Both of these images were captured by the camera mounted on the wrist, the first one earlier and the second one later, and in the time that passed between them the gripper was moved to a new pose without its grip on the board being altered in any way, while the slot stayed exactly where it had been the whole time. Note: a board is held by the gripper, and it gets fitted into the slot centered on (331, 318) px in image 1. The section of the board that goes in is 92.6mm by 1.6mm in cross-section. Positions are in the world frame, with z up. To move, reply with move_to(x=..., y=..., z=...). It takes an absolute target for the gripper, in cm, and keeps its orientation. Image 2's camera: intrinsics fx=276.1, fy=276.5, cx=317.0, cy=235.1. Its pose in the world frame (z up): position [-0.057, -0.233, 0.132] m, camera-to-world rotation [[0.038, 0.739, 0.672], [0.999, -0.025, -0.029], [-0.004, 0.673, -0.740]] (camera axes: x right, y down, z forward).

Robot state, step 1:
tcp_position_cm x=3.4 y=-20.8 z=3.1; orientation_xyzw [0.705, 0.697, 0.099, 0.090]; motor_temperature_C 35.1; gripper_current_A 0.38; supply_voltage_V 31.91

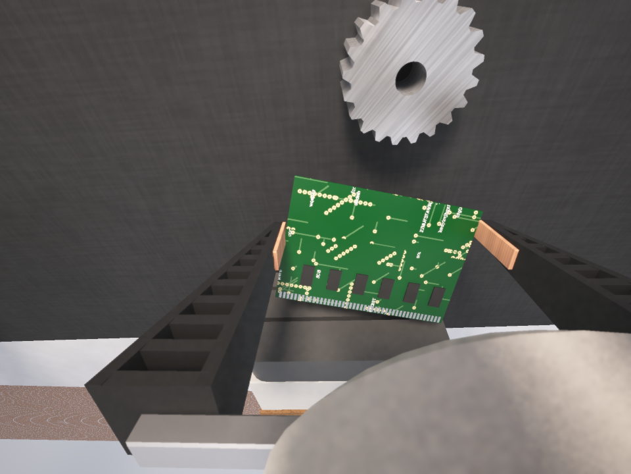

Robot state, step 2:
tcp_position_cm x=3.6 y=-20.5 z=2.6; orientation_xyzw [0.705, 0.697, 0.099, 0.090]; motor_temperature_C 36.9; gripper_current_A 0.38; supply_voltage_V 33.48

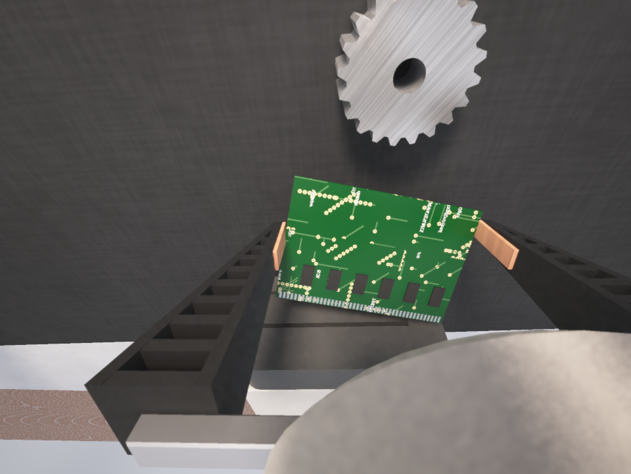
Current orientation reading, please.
[0.705, 0.697, 0.099, 0.090]

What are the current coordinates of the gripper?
x=3.6 y=-20.5 z=2.6

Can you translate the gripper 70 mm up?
move_to(x=3.6, y=-20.5, z=9.6)
